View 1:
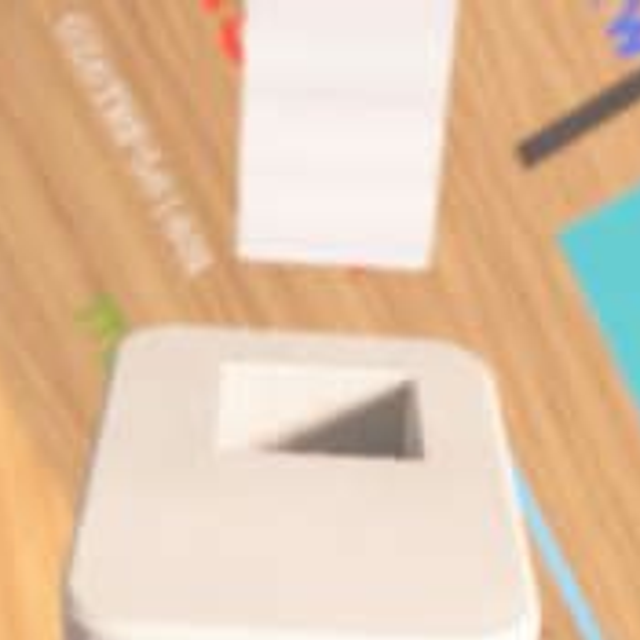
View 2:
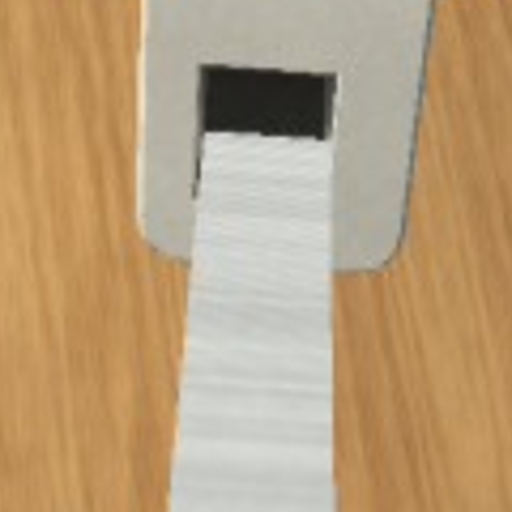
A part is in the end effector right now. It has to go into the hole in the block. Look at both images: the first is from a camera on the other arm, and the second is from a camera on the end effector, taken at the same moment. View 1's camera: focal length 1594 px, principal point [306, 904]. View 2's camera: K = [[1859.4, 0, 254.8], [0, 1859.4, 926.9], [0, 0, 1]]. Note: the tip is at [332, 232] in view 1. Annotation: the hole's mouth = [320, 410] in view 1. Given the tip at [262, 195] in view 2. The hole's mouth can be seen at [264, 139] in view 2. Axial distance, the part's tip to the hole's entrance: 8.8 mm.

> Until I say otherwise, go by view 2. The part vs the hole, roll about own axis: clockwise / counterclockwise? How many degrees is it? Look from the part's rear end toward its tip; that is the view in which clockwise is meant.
0°

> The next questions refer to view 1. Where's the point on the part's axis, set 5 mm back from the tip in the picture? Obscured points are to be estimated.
[339, 119]

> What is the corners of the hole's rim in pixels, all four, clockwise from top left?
[228, 364], [411, 375], [420, 459], [220, 448]

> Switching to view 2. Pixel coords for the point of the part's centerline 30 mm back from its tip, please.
[252, 423]

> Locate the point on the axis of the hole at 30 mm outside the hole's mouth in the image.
[256, 347]

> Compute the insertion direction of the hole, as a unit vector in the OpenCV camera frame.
[0.02, -0.72, 0.69]

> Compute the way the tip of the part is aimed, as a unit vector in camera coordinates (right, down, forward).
[0.02, -0.72, 0.69]

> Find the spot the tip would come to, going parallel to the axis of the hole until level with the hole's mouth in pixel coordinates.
[264, 141]

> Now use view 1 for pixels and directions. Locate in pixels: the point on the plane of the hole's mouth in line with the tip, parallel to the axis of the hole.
[320, 408]
